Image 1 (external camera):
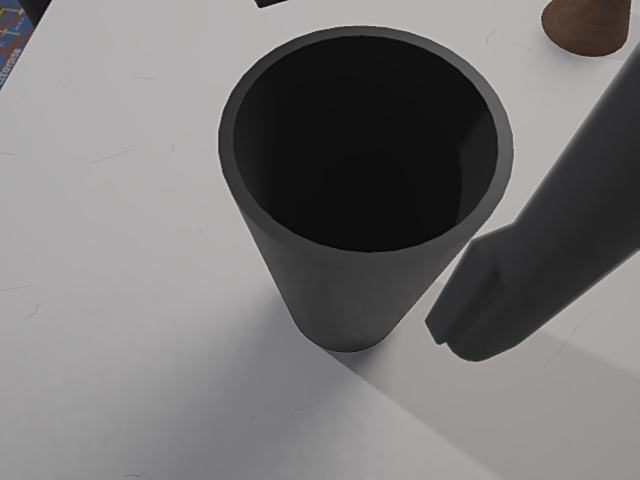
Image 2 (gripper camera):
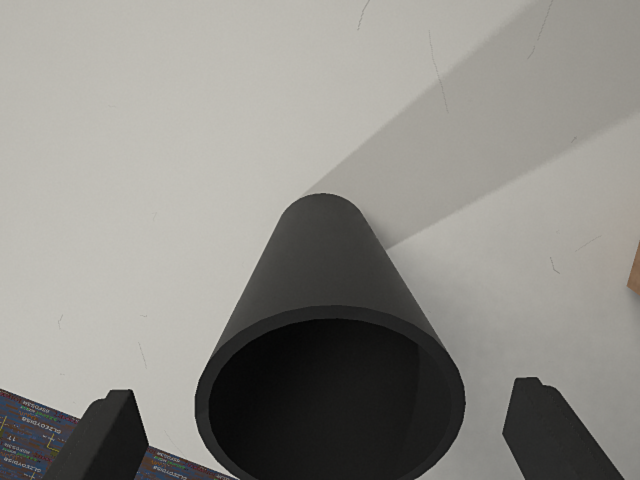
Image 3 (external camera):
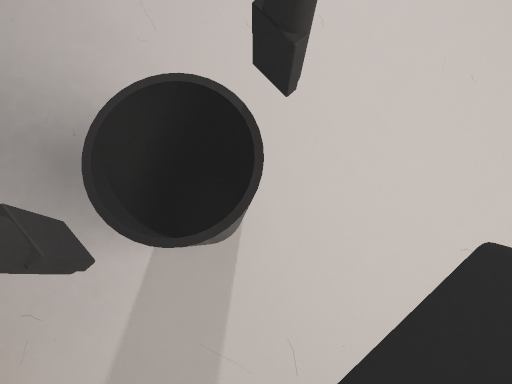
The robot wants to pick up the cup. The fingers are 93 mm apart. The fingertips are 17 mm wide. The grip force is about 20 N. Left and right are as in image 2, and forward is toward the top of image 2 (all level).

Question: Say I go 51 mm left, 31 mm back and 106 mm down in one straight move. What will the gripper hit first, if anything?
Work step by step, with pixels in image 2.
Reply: Path of the gripper's tip: (324, 411) to (224, 293)
Height above the table: 111 mm to 5 mm
After 27 mm, a finger hits the cup at (462, 420).
Answer: The cup
